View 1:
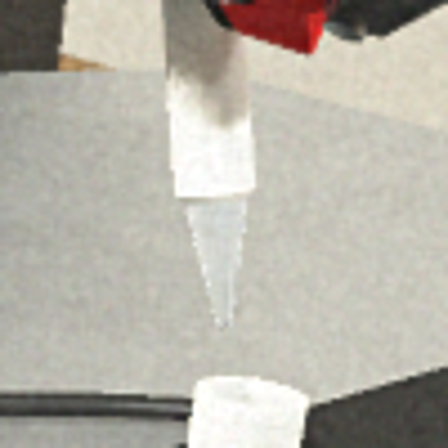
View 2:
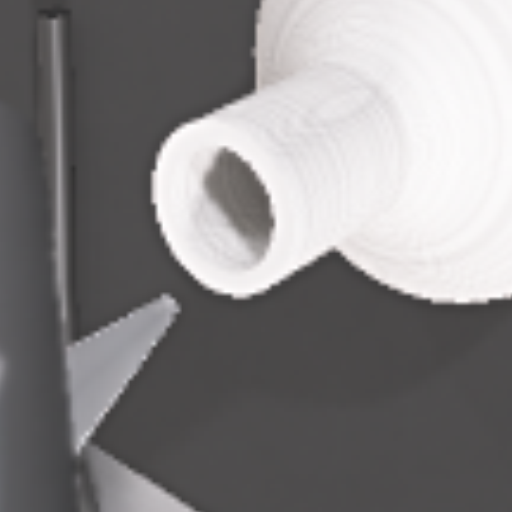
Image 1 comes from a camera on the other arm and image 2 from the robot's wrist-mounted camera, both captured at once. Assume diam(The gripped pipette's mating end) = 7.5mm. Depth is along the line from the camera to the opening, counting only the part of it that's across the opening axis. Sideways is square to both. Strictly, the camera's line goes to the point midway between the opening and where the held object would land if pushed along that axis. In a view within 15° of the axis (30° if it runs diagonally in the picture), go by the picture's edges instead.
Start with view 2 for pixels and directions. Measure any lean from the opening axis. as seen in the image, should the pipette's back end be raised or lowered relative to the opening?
it should be raised.

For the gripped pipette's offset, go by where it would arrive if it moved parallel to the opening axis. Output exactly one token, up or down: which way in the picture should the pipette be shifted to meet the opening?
up

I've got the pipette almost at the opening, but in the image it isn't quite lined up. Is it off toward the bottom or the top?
bottom

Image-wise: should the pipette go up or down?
Up
